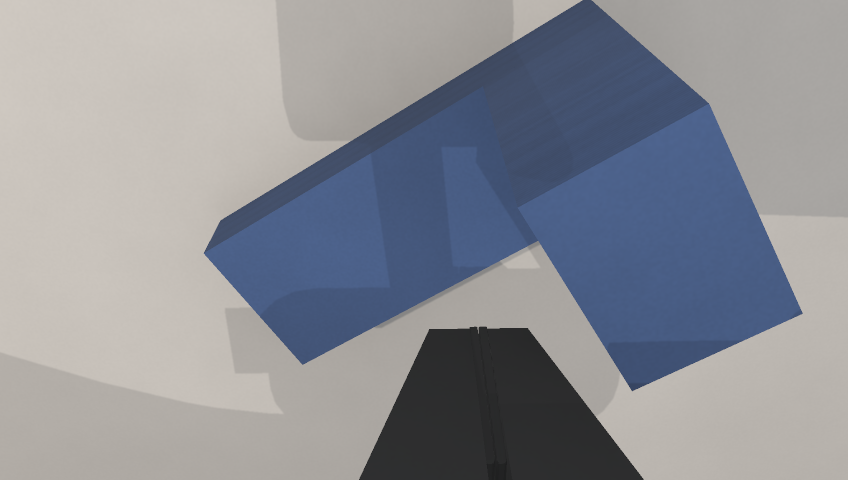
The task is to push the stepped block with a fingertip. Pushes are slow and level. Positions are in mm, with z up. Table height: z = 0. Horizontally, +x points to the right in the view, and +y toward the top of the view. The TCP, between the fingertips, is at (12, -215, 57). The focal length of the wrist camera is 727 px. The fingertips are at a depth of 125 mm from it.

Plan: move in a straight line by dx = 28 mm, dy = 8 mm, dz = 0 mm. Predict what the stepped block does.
It slides, and turns counterclockwise by about 20° (seen from above).
